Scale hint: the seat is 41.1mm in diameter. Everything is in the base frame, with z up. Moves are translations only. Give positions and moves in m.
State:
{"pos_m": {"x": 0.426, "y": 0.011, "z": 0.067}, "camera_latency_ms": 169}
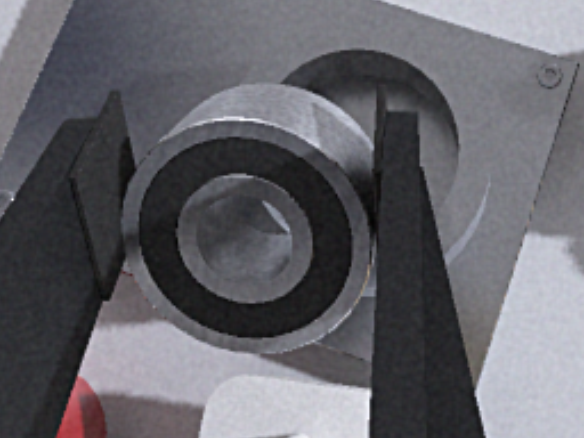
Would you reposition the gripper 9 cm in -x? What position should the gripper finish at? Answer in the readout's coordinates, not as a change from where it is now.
{"x": 0.336, "y": 0.011, "z": 0.067}
